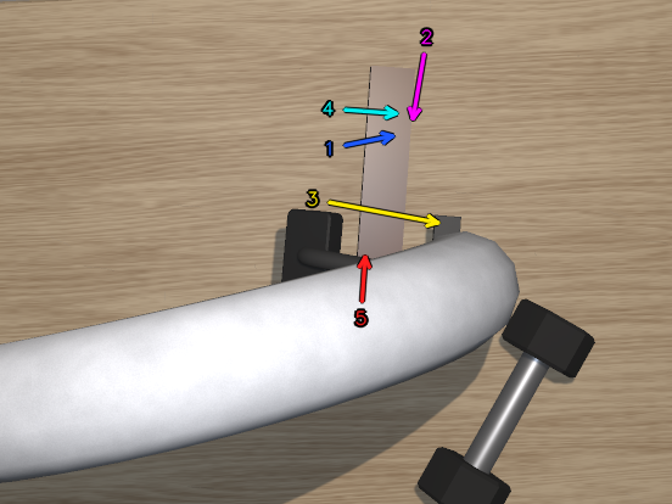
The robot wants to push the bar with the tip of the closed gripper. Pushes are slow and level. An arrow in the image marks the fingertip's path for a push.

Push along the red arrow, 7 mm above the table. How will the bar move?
It slides along with almost no turn.
